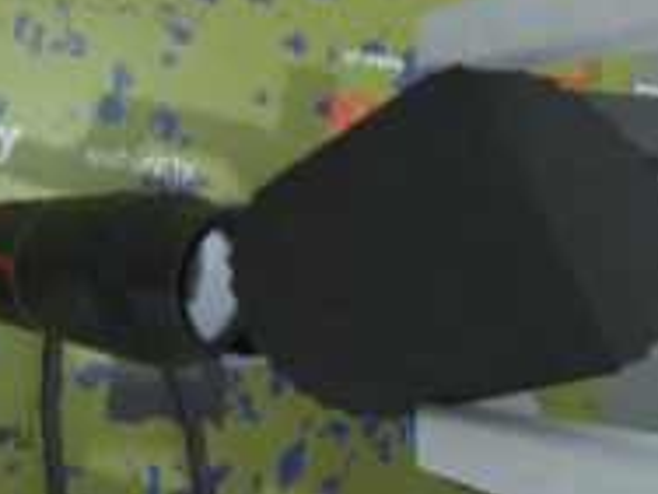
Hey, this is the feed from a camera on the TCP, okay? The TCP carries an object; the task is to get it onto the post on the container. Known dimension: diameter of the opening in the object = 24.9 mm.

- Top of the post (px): (249, 288)
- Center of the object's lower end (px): (350, 287)
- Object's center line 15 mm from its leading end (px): (450, 244)
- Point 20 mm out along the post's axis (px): (356, 300)
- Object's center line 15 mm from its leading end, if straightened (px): (460, 297)
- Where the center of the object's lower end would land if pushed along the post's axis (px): (242, 277)
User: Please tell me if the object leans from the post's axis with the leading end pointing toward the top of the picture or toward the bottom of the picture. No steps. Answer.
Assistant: Down
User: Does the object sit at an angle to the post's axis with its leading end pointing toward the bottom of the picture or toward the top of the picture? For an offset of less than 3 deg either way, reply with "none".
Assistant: Down
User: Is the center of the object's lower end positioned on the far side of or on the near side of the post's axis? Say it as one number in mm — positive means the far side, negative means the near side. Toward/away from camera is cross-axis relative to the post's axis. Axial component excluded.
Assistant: -1.2
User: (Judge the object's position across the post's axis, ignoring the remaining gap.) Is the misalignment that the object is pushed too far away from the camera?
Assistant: No
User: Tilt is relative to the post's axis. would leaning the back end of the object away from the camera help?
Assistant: yes
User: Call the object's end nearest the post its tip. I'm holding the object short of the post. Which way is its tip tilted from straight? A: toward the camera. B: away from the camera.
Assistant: B
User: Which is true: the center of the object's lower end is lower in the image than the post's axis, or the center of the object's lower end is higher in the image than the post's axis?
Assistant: Higher
